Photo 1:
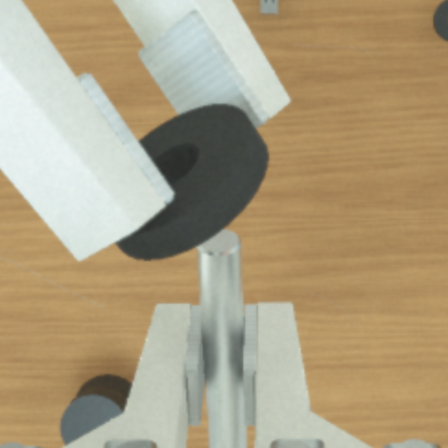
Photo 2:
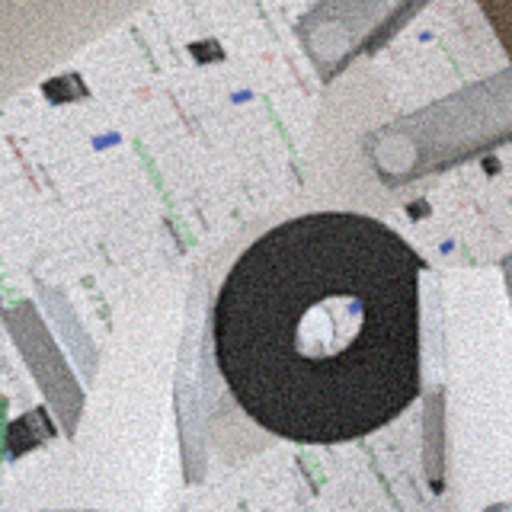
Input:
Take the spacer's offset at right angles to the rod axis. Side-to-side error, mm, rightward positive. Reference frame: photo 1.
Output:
-3 mm
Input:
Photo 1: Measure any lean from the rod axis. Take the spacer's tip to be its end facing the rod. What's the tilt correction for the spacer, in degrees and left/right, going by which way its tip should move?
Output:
29° left
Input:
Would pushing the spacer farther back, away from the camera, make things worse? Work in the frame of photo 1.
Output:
No
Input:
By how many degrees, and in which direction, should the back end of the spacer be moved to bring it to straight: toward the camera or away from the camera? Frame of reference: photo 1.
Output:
4°, away from the camera
